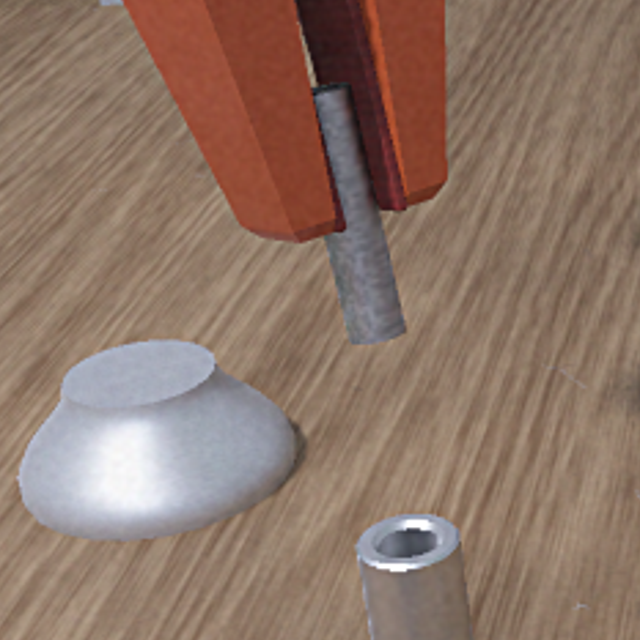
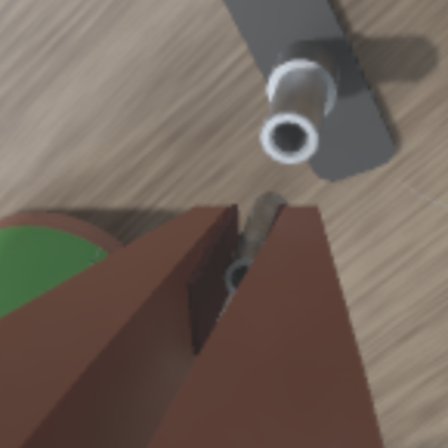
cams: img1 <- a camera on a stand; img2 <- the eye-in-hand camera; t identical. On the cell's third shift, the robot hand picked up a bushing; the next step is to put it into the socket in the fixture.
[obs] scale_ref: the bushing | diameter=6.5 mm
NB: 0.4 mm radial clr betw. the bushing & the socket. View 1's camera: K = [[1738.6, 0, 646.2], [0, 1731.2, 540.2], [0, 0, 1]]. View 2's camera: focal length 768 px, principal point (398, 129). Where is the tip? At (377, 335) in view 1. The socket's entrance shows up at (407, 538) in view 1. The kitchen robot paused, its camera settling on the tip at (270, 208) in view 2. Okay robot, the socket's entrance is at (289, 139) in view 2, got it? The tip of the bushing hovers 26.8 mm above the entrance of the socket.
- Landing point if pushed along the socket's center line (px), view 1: (408, 538)
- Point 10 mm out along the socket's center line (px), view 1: (396, 466)
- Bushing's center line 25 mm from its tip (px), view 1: (325, 110)
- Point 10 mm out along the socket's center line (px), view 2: (282, 162)
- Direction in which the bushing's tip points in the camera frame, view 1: [0.16, 0.91, 0.38]

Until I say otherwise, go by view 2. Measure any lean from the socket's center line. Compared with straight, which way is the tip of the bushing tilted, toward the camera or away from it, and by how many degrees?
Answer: Away from the camera, 11°

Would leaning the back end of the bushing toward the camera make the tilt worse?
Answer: Yes
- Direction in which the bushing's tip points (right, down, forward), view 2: [-0.02, -0.28, 0.96]
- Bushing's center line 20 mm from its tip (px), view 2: (253, 257)
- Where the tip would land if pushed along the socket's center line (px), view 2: (289, 139)

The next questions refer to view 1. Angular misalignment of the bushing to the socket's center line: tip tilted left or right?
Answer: Right

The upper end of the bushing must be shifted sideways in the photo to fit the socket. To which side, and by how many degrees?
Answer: Right, 5°
